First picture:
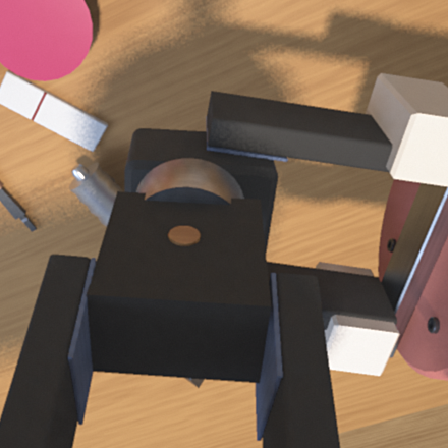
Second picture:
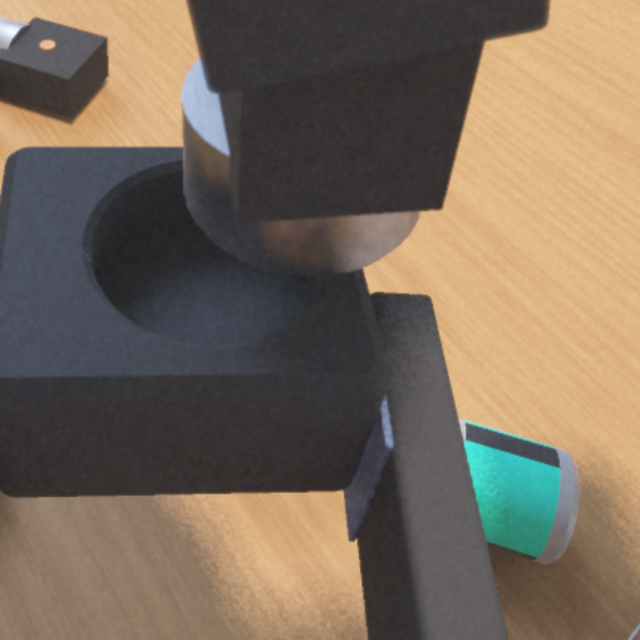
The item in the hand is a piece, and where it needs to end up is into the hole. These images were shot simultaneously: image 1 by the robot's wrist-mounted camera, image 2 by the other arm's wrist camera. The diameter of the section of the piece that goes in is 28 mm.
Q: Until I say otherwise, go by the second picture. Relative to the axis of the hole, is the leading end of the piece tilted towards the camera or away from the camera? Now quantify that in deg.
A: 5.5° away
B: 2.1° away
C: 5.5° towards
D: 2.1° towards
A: D
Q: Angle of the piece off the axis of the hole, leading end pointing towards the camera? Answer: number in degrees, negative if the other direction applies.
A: +2.1
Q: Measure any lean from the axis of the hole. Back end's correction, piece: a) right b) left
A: a
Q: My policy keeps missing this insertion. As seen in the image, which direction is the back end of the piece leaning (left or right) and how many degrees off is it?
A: Left, 3.7 degrees
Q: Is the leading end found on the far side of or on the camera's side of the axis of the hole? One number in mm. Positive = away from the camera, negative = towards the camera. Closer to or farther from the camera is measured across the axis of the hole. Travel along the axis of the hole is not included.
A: +5
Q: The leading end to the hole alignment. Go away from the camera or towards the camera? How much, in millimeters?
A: Towards, 5 mm
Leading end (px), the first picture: (189, 204)
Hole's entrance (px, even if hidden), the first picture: (196, 229)
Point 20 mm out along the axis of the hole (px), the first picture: (197, 272)
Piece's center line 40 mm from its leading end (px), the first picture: (179, 313)
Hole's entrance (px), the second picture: (207, 243)
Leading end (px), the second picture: (300, 194)
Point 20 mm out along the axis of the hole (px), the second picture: (218, 117)
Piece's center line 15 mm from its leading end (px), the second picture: (310, 92)
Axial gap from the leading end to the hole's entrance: 6 mm
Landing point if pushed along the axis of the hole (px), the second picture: (293, 227)
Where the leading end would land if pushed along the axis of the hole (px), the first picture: (189, 193)
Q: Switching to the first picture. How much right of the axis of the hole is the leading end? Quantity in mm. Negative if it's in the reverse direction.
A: -2
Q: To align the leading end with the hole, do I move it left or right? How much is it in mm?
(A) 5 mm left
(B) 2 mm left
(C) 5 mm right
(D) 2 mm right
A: D
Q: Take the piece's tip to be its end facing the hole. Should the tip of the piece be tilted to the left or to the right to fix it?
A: The tip should be tilted to the left.
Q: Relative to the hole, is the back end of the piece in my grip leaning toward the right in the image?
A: No
